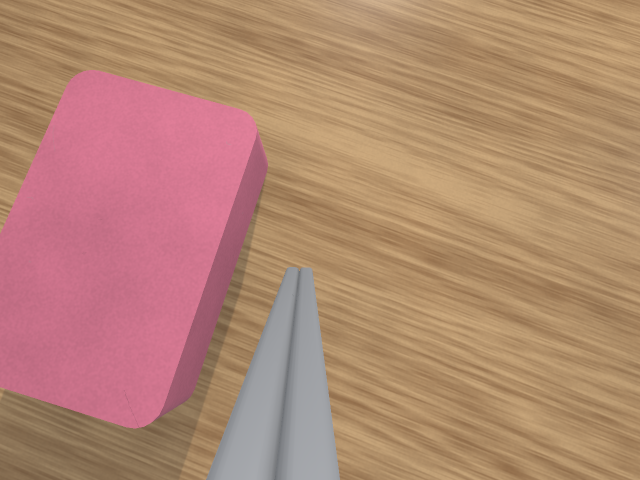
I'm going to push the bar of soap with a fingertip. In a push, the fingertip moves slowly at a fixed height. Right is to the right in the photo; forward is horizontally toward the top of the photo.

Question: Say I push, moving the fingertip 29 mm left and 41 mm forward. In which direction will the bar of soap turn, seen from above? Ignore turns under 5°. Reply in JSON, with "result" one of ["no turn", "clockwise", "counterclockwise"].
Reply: {"result": "counterclockwise"}

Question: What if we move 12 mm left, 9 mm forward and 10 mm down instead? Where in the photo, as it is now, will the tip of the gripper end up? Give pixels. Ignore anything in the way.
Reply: (258, 254)

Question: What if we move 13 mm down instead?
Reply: (301, 288)
